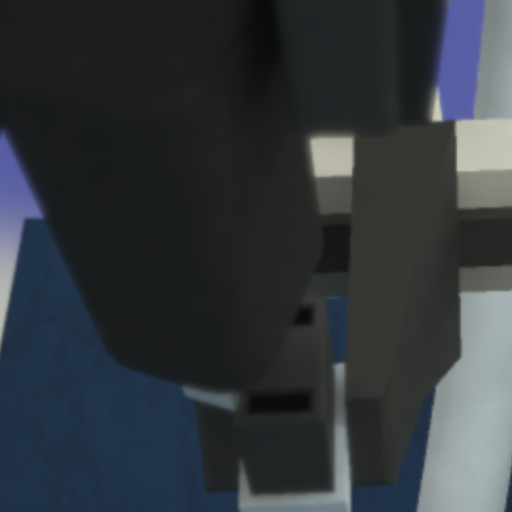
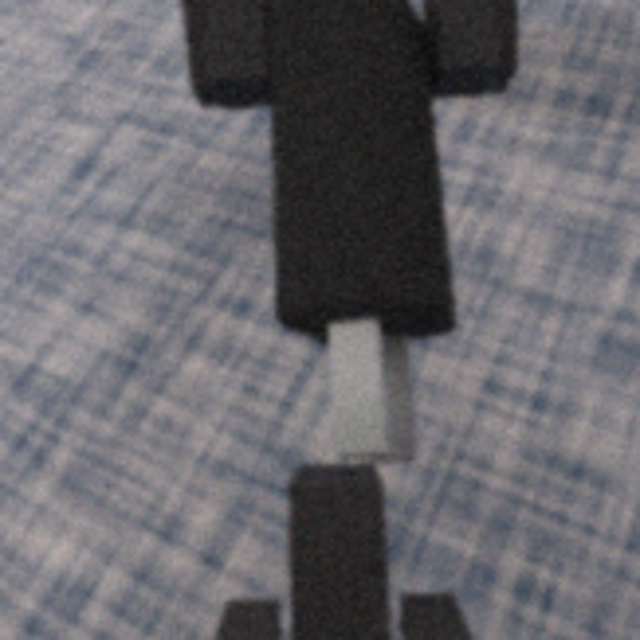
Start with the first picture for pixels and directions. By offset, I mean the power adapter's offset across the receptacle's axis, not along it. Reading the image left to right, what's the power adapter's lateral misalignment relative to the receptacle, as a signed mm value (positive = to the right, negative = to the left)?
-5 mm
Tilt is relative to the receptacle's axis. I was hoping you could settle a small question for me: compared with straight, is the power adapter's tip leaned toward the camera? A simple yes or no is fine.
No
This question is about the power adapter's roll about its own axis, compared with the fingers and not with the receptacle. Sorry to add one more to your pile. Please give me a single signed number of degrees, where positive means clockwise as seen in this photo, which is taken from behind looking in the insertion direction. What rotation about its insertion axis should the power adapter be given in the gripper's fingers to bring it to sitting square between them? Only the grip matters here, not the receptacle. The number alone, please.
-20
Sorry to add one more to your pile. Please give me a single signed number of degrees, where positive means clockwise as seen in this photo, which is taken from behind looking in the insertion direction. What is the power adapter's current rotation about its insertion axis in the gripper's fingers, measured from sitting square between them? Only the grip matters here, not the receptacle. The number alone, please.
20
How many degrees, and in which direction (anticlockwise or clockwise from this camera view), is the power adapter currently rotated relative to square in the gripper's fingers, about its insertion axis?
20°, clockwise
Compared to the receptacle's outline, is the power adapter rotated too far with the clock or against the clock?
with
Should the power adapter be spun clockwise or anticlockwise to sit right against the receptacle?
anticlockwise
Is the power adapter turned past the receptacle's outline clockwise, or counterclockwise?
clockwise
